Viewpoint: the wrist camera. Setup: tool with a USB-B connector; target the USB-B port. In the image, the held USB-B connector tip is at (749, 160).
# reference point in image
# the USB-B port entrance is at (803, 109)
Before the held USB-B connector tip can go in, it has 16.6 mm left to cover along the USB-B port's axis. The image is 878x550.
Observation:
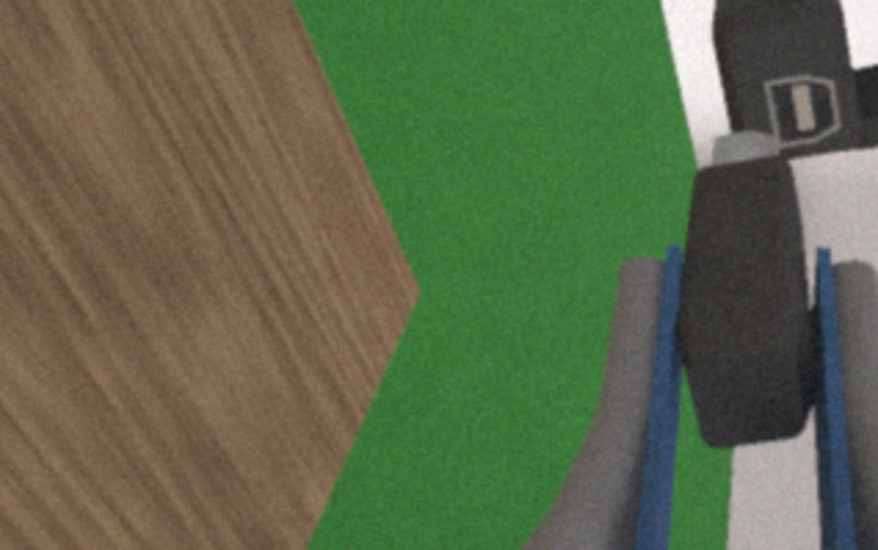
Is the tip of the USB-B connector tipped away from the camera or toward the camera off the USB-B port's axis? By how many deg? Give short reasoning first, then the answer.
Tip at (749, 160)
30 mm back along its center line: (748, 285)
If it were straight, that would be at (748, 285)
The difference has a component of 0.1 px toward the camera
At about 8.95 px/mm, that's 0.1 / 8.95 = 0.0 mm
Its back end leans asin(0.0 / 30) = 0° that way
=> 0 deg
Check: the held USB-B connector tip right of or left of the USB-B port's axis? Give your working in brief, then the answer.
Tip at (749, 160), USB-B port at (803, 109)
Gap along the axis ≈ 16.6 mm
Pushed straight in, it lands at (749, 112)
Its miss has a component of 54.3 px left
Scale that way ≈ 7.26 px/mm
Offset = 54.3 / 7.26 = 7.5 mm
=> Left
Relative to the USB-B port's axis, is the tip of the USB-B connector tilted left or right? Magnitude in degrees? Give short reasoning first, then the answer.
Tip at (749, 160)
30 mm back along its center line: (748, 285)
If it were straight, that would be at (748, 285)
The difference has a component of 0.8 px left
At about 10.32 px/mm, that's 0.8 / 10.32 = 0.1 mm
Its back end leans asin(0.1 / 30) = 0° that way
=> 0 deg
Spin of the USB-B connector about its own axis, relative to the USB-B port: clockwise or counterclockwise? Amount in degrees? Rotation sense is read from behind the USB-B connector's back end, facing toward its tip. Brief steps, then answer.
Across its tip, its midline runs from (720, 165) to (778, 155)
Matched to the USB-B port, that would run from (720, 165) to (778, 155)
So it's rolled about 0°
=> 0 deg
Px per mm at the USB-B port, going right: 7.3
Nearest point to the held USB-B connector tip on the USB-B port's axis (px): (810, 158)
